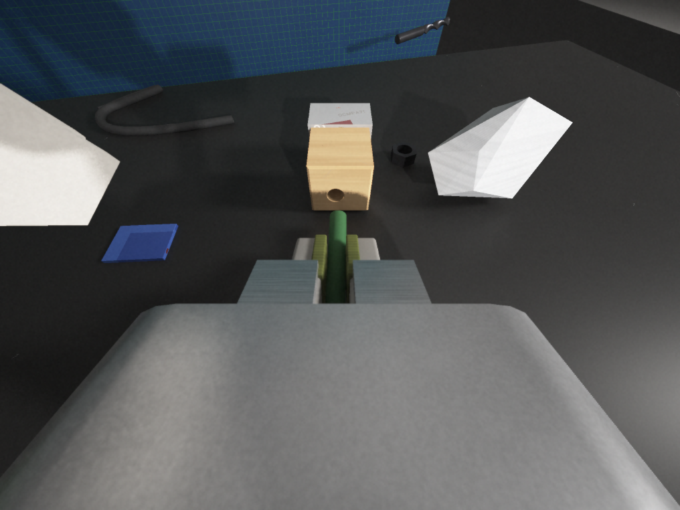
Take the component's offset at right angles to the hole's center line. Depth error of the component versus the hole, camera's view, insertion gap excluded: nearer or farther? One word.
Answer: farther

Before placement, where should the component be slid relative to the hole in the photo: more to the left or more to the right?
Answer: It should be slid more to the left.

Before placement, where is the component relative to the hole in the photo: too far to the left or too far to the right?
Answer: It's too far to the right.

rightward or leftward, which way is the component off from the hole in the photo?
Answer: rightward
